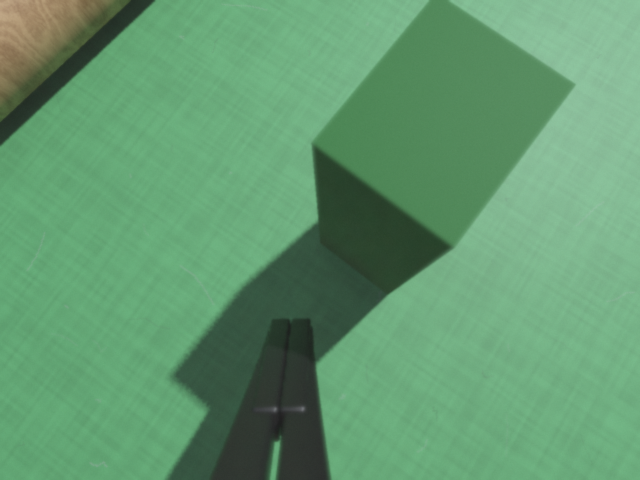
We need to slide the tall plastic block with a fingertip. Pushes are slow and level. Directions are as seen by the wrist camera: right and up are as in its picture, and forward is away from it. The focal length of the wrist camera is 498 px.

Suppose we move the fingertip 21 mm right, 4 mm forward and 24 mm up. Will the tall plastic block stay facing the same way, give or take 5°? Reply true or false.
true
